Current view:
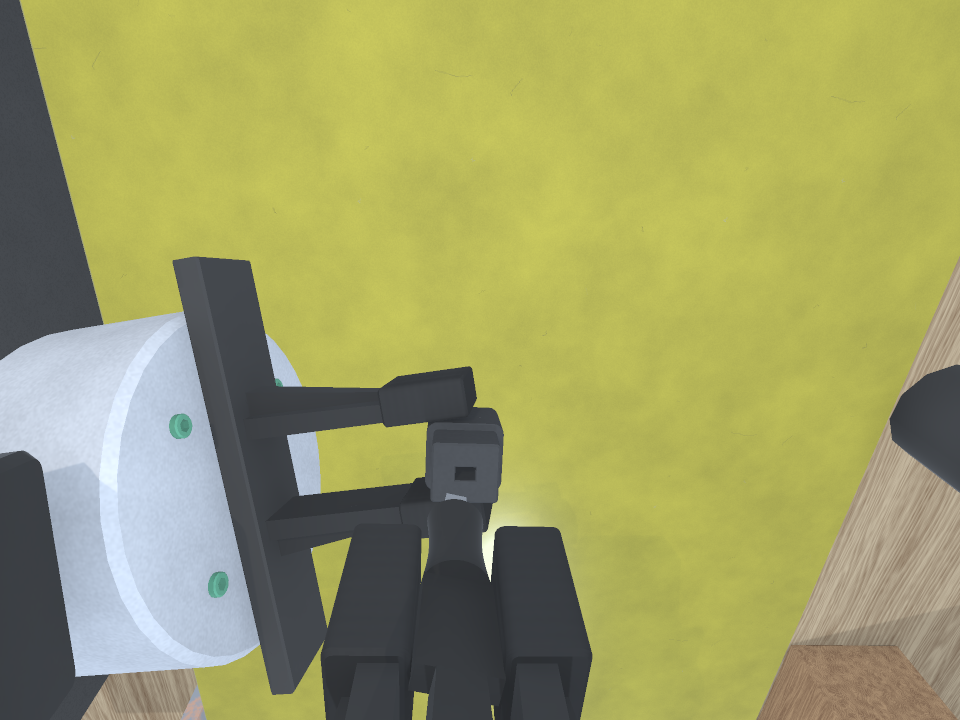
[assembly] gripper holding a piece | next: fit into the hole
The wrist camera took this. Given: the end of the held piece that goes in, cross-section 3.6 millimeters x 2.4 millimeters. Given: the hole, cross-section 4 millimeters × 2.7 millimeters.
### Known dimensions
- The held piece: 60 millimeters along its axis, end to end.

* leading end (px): [455, 501]
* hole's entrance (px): [465, 474]
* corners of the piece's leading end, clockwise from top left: [446, 492], [466, 497], [463, 509], [443, 505]
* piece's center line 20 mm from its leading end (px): [455, 559]
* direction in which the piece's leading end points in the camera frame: [-0.05, -0.15, 0.99]
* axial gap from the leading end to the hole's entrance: 8.7 mm
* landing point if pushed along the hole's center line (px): [454, 482]

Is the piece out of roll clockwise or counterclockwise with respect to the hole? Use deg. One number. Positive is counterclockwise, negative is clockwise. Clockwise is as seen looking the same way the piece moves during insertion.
-11.3

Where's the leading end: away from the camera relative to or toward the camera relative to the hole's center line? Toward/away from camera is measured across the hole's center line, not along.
away

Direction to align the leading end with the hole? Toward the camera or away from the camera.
toward

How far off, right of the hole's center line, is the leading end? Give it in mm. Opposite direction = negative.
-2.1

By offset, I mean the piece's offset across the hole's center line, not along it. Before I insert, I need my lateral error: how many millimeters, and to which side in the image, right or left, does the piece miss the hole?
2.1 mm, left

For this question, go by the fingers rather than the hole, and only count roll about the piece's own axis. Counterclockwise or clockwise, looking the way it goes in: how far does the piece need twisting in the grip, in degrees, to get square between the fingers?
counterclockwise, 11.3 degrees

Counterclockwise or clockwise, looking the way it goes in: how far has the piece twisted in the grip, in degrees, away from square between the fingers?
clockwise, 11.3 degrees
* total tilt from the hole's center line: 0.0°
